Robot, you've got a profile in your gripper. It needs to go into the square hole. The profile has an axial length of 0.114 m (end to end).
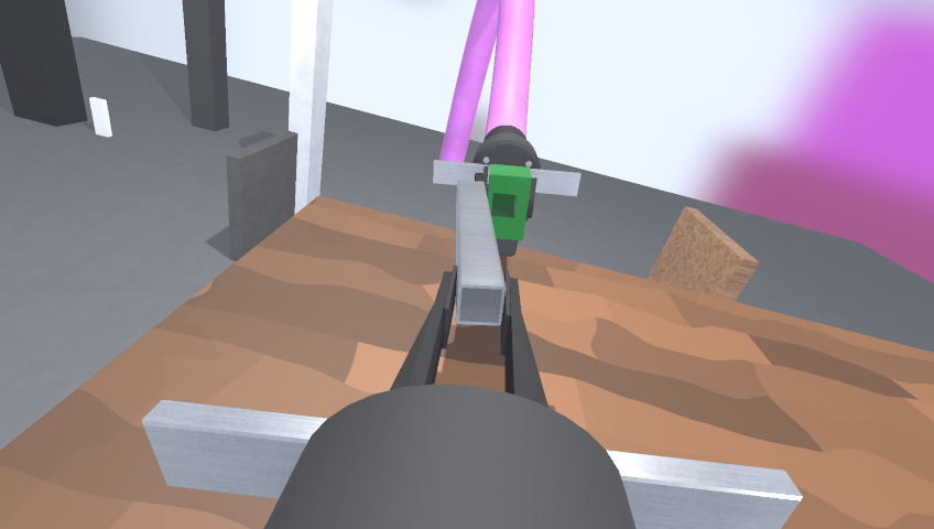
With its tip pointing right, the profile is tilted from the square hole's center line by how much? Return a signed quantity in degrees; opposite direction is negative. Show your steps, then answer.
Tip at (470, 193)
50 mm back along its center line: (473, 228)
If it were straight, that would be at (462, 227)
The difference has a component of 10.9 px right
At about 2.21 px/mm, that's 10.9 / 2.21 = 4.9 mm
Its tail end leans asin(4.9 / 50) = 6° that way, so its tip points left
Final answer: -6
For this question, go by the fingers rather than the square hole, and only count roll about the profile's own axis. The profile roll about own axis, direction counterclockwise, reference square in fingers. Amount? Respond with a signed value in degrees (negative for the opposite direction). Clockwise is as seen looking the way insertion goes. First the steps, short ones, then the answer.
Across its tip, its midline runs from (456, 193) to (483, 194)
Square in the fingers, that would run from (456, 193) to (483, 194)
So it's rolled about 0°
Final answer: 0
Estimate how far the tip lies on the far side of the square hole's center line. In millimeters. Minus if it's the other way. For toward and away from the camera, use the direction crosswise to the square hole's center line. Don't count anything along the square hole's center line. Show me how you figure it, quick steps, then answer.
Tip at (470, 193), square hole at (504, 205)
Gap along the axis ≈ 28.7 mm
Pushed straight in, it lands at (473, 180)
Its miss has a component of 22.7 px toward the camera
Scale that way ≈ 1.54 px/mm
Offset = 22.7 / 1.54 = 14.7 mm
Final answer: -14.7
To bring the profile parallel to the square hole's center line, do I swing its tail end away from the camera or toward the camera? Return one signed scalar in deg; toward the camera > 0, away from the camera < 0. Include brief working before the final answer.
If it were straight, the profile would be seen about 18° from end-on
It's seen about 18° from end-on
Its tail end leans 18 - 18 = 0°
Final answer: 0
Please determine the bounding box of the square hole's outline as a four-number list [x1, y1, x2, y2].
[491, 192, 517, 218]
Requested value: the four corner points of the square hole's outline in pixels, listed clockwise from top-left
(493, 192), (517, 195), (514, 218), (491, 215)
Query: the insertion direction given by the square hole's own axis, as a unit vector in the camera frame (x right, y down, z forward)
[0.08, -0.45, 0.89]
